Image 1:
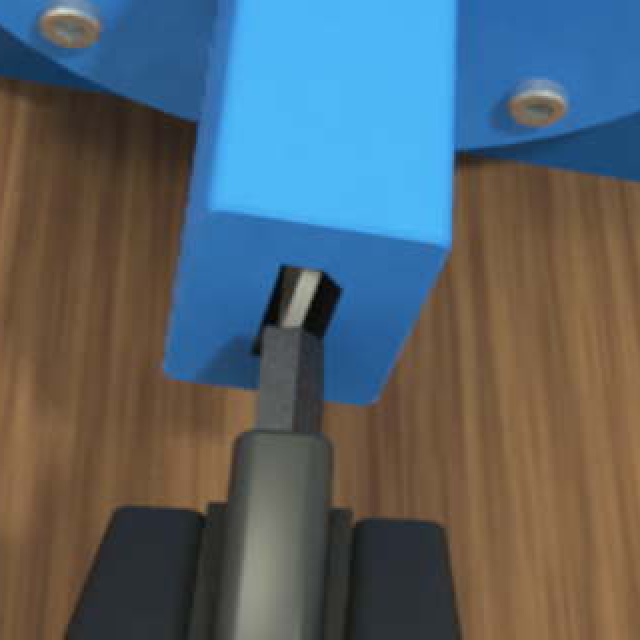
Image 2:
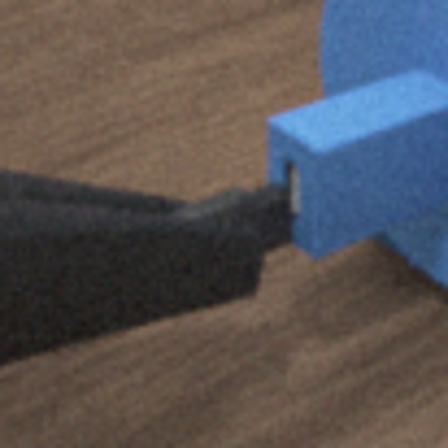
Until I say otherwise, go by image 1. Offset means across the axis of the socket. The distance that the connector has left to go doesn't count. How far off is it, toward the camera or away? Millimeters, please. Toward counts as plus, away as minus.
-5 mm
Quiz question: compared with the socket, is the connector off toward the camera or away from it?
Away from it
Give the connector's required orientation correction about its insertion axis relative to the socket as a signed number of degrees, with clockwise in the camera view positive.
11°
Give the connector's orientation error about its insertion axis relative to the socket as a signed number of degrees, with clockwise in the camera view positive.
-11°
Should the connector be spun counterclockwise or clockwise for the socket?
Clockwise
